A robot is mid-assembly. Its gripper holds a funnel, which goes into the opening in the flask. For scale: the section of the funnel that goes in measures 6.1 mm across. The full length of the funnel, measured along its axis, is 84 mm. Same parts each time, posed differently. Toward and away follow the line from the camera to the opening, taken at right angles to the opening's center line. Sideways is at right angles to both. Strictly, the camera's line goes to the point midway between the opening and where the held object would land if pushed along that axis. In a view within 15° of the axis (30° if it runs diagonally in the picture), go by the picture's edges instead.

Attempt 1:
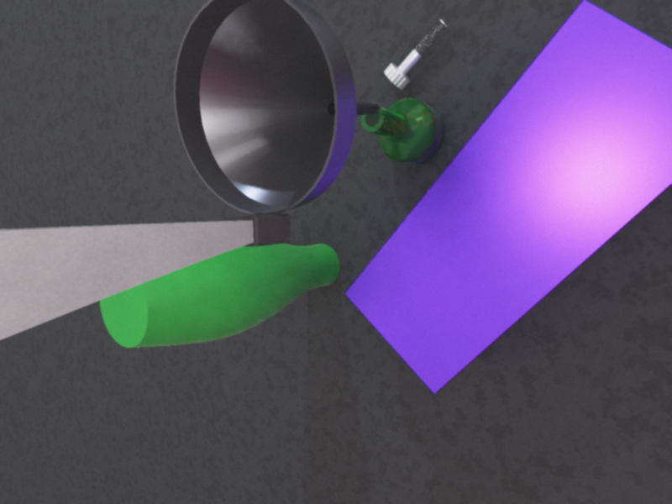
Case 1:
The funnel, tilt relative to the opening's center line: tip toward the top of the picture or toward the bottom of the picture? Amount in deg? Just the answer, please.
Up, 10 degrees
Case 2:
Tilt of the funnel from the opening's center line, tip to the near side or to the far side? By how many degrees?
Far side, 6 degrees
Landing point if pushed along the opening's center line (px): (376, 109)
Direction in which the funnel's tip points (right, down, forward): [0.52, -0.29, 0.80]

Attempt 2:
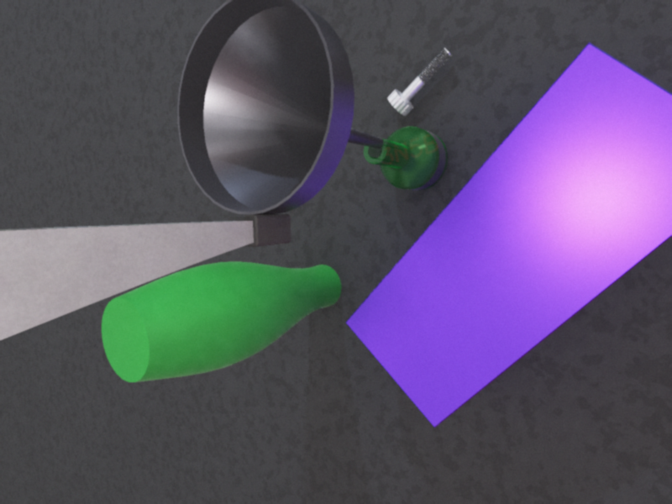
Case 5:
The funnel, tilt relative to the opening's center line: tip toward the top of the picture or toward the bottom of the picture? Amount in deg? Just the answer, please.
0 degrees
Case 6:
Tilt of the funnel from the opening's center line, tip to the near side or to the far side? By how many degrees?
0 degrees
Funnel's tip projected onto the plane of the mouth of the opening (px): (379, 143)
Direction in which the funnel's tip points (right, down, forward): [0.55, -0.09, 0.83]

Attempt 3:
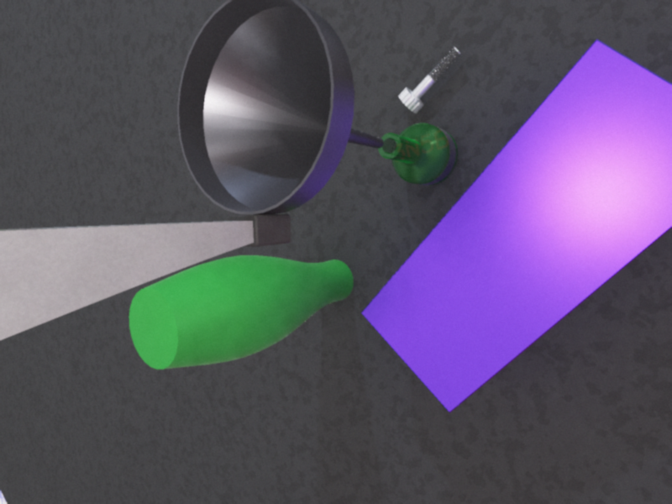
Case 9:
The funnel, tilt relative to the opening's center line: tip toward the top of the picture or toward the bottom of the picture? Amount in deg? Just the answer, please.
0 degrees
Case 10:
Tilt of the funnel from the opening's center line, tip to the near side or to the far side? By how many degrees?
0 degrees
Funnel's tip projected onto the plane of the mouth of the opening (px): (389, 145)
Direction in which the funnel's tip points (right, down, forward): [0.55, -0.09, 0.83]

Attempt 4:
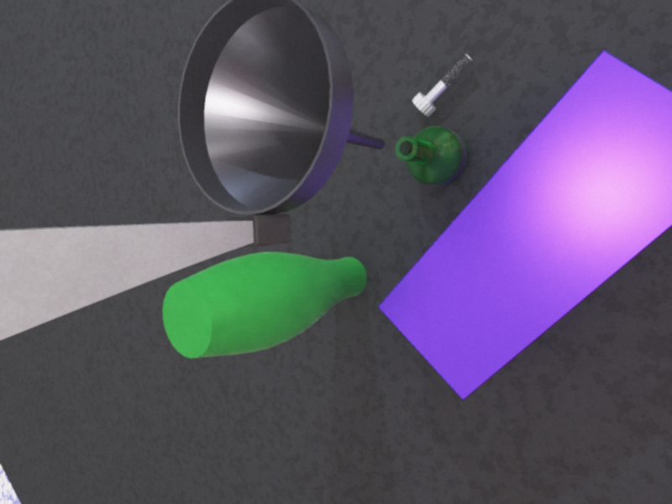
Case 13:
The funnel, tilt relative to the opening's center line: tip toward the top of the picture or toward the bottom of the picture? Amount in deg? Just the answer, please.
0 degrees
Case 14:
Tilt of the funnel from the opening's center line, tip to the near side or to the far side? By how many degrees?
Near side, 1 degree
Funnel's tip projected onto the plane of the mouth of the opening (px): (404, 150)
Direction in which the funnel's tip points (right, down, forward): [0.56, -0.08, 0.82]

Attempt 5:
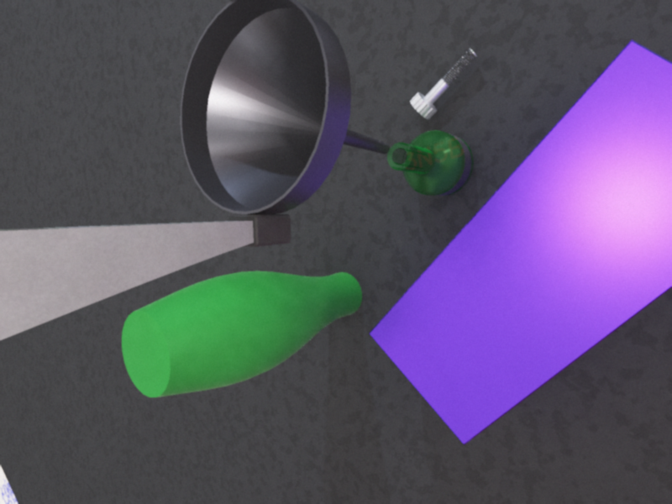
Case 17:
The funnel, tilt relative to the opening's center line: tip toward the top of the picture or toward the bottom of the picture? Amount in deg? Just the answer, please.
Down, 2 degrees
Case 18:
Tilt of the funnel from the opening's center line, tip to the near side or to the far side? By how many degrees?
Near side, 1 degree
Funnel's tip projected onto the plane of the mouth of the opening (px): (385, 148)
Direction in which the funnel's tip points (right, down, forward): [0.59, -0.05, 0.81]

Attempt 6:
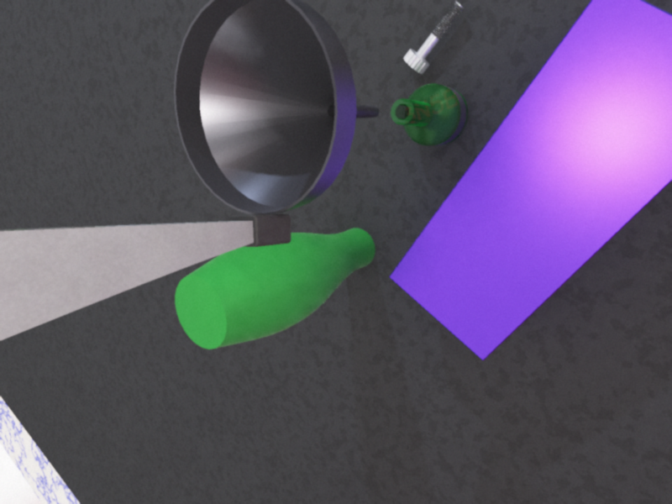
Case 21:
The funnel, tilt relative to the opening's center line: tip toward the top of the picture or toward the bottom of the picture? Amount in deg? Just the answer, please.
Up, 2 degrees
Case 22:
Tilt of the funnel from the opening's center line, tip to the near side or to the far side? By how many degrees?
Far side, 2 degrees
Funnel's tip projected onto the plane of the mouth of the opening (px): (393, 113)
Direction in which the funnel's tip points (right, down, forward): [0.52, -0.27, 0.81]

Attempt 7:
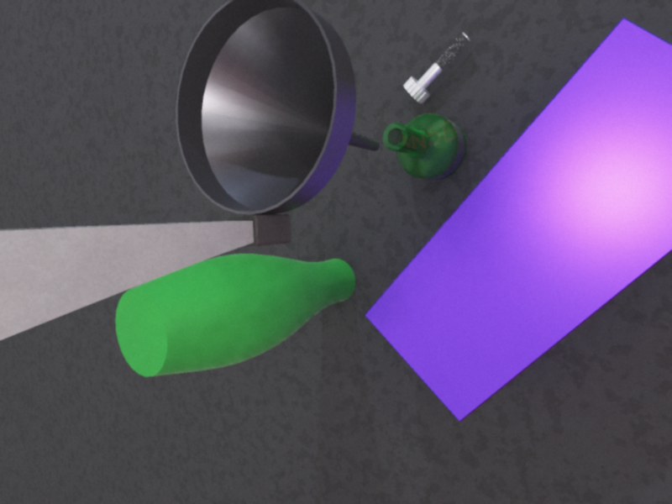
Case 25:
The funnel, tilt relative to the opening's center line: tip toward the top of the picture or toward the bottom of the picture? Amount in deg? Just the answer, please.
Down, 1 degree
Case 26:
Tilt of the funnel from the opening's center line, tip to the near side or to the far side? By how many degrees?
Far side, 1 degree
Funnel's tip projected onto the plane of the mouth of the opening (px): (375, 145)
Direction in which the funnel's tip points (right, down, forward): [0.53, -0.08, 0.84]

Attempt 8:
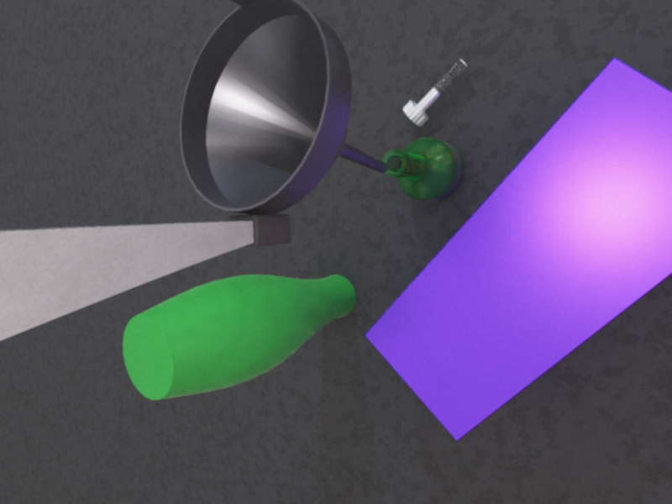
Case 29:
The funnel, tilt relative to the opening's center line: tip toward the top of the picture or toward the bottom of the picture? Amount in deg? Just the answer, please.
Down, 8 degrees
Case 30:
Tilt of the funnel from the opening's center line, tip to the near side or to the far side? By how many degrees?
Near side, 4 degrees
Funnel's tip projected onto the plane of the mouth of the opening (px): (388, 168)
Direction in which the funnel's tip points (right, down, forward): [0.58, 0.06, 0.81]
